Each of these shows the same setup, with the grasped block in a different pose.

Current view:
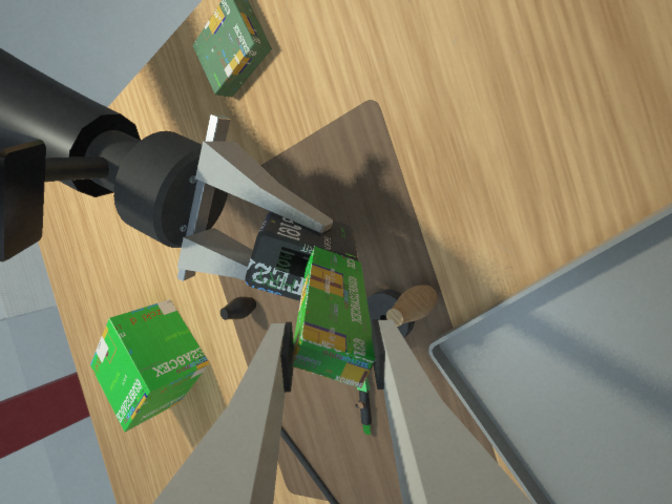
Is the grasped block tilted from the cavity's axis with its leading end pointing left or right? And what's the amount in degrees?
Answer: right, 1 degree
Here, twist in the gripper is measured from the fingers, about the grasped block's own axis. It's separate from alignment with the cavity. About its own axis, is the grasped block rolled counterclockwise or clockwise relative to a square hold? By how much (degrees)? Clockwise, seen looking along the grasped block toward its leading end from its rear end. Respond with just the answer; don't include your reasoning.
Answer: clockwise, 22 degrees
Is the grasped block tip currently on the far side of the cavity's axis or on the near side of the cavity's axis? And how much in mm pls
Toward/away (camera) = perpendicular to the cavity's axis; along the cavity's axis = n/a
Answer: near side, 2 mm
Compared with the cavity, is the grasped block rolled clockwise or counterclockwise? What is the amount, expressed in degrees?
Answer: clockwise, 2 degrees
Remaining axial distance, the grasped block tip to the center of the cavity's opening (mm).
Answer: 1 mm

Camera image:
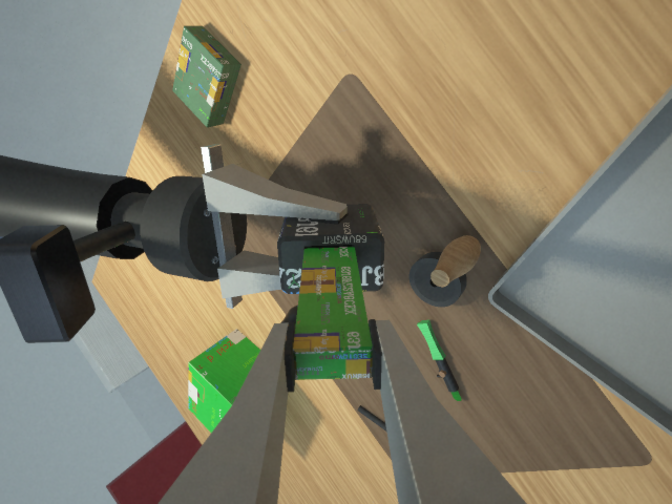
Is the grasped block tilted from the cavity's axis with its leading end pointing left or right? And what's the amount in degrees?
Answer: 0 degrees
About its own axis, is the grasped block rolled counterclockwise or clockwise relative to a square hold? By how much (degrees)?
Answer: 0 degrees
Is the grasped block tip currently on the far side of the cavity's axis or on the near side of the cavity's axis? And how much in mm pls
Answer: 0 mm
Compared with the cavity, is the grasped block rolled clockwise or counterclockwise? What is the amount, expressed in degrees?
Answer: 0 degrees
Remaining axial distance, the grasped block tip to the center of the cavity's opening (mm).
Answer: 1 mm

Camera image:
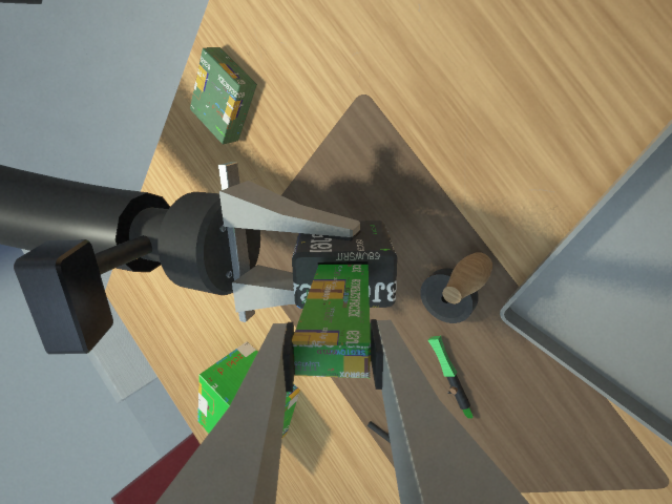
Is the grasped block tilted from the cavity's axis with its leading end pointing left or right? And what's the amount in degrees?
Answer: right, 4 degrees
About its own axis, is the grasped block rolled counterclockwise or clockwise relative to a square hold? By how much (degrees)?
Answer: 0 degrees
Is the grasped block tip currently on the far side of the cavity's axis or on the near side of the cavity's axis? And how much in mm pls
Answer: 0 mm
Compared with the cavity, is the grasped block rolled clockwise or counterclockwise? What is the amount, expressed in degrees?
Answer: 0 degrees
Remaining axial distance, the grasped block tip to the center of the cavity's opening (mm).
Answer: 3 mm

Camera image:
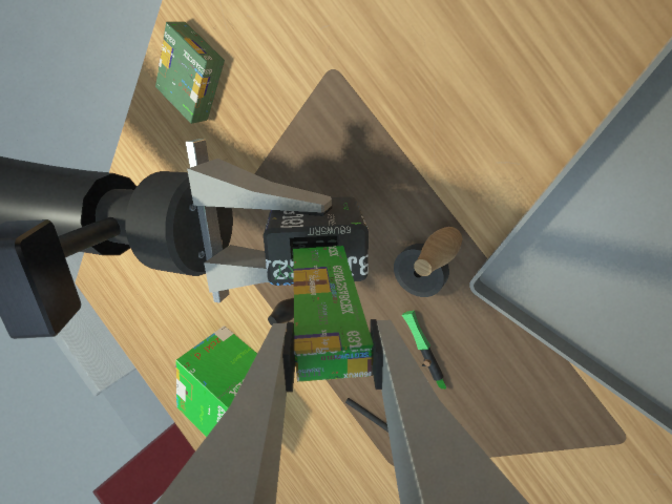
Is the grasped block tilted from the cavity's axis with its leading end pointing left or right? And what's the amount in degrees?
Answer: left, 2 degrees
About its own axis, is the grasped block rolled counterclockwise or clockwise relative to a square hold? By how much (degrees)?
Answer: 0 degrees
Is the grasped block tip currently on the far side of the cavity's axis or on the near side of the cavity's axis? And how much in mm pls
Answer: far side, 2 mm
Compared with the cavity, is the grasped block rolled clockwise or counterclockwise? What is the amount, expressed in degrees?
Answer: 0 degrees
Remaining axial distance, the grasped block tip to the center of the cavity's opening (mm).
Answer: 8 mm

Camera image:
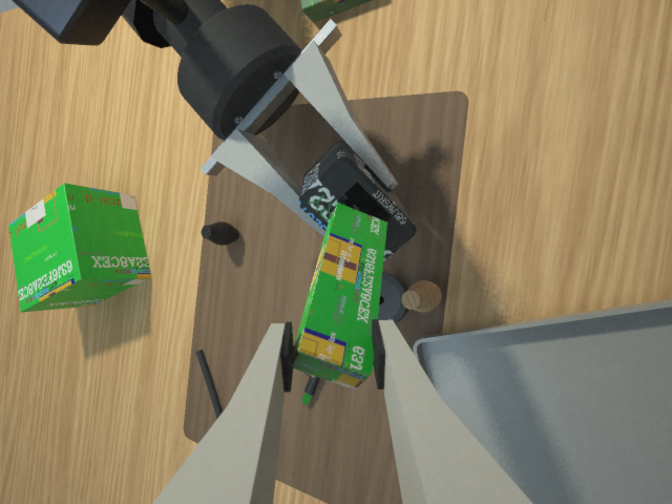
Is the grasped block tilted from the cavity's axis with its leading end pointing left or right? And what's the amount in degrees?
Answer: right, 15 degrees
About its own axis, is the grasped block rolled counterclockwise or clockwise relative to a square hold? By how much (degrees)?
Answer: clockwise, 21 degrees
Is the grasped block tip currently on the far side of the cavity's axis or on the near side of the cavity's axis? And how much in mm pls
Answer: far side, 3 mm
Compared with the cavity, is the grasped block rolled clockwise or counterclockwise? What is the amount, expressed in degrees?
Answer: counterclockwise, 24 degrees
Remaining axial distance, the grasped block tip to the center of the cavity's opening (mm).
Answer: 6 mm

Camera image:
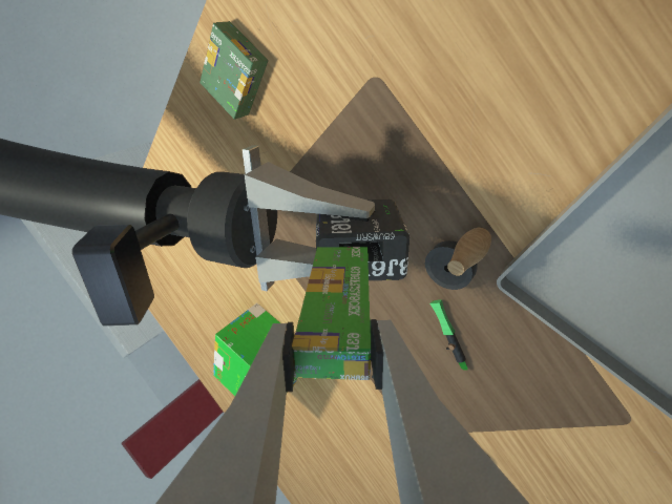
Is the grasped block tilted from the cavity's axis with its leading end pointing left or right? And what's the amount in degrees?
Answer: right, 4 degrees
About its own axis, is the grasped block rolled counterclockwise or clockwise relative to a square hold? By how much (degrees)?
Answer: 0 degrees
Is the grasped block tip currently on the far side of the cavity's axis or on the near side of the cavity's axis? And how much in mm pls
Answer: near side, 15 mm
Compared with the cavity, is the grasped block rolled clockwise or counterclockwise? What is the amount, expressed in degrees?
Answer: 0 degrees
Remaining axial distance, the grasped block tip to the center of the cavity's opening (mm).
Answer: 30 mm

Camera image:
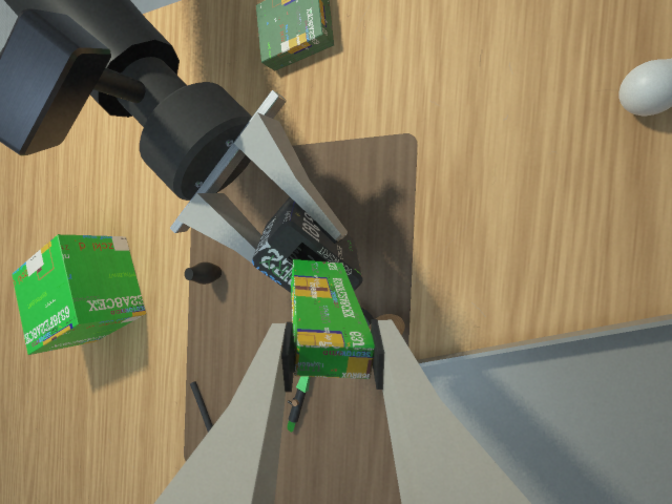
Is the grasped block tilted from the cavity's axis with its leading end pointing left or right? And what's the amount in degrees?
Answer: left, 5 degrees
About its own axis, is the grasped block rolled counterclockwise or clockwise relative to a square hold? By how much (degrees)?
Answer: clockwise, 9 degrees
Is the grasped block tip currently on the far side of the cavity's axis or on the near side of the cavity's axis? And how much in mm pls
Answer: 0 mm
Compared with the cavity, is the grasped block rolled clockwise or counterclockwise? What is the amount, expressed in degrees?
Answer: counterclockwise, 34 degrees
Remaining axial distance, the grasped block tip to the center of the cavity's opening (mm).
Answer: 8 mm
